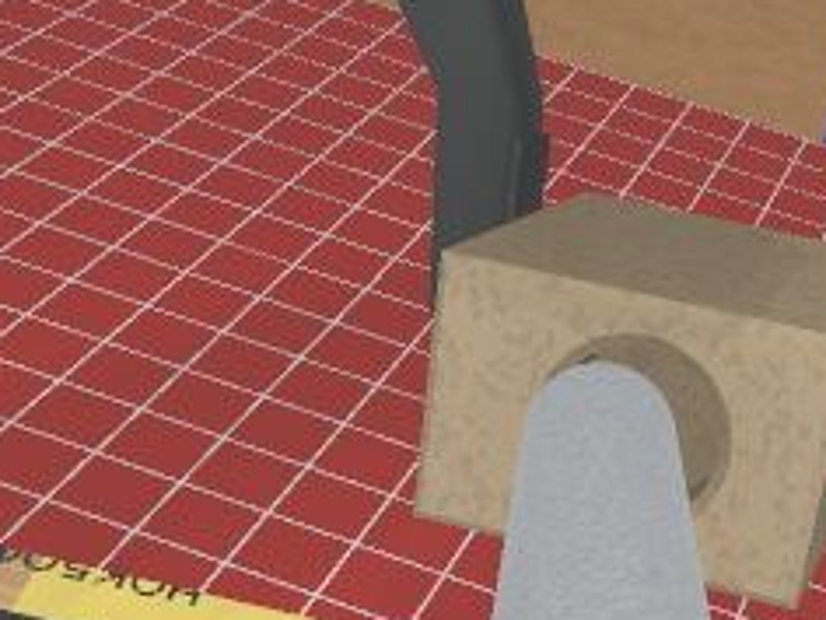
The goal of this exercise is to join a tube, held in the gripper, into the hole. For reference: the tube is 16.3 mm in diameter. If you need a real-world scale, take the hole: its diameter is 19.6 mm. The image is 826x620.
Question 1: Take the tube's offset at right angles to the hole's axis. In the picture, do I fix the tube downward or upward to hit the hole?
Fix it downward in the picture.
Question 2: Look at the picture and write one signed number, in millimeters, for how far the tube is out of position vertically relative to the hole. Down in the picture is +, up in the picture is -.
-1.1 mm
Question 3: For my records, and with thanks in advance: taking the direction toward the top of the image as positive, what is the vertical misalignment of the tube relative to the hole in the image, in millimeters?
+1.1 mm
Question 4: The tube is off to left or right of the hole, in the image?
Left
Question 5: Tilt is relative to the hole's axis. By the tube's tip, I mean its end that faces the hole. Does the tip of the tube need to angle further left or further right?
Further right
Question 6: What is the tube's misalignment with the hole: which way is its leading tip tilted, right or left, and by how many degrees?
Left, 16 degrees
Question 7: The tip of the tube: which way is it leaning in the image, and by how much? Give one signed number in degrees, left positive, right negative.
16°
